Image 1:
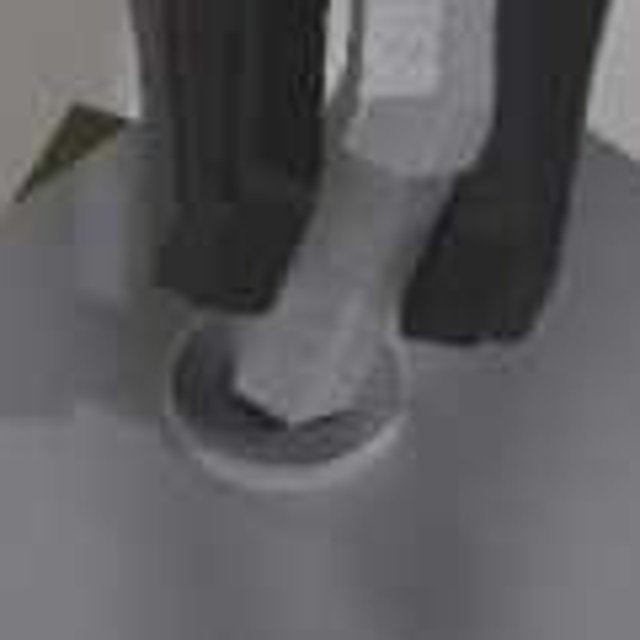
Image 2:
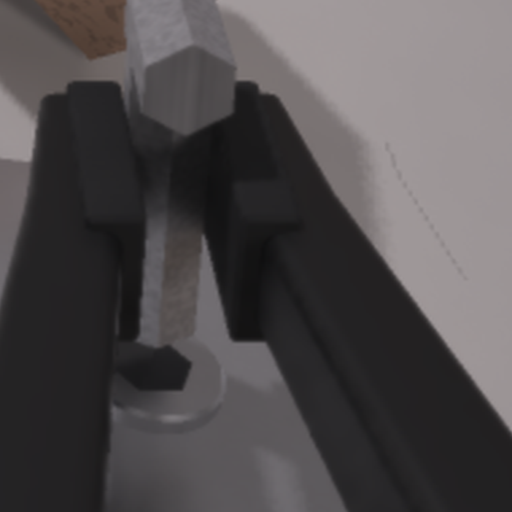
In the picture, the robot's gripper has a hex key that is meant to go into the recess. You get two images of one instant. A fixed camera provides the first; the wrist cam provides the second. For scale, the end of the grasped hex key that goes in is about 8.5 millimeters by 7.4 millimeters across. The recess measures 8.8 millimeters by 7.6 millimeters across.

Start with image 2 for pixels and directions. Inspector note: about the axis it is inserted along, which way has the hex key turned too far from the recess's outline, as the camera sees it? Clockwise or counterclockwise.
counterclockwise
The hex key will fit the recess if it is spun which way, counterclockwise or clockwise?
clockwise
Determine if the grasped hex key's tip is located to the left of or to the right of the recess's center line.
left
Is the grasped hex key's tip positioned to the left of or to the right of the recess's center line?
left
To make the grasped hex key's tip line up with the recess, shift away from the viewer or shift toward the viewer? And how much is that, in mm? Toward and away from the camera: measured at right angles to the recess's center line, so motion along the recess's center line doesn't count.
toward, 2 mm
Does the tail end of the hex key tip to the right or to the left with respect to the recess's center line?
left
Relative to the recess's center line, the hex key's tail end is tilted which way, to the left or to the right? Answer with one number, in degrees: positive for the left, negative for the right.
12
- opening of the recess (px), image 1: [288, 379]
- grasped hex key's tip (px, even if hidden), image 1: [293, 374]
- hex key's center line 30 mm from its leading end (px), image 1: [414, 88]
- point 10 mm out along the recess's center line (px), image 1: [293, 278]
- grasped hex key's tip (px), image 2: [151, 325]
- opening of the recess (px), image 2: [149, 362]
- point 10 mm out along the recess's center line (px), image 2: [177, 280]
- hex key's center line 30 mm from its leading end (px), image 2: [172, 40]
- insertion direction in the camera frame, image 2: [-0.19, 0.82, 0.54]
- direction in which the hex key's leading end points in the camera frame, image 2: [0.00, 0.88, 0.48]
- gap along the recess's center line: 3 mm
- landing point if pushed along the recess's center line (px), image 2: [144, 348]
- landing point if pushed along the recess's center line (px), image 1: [291, 403]
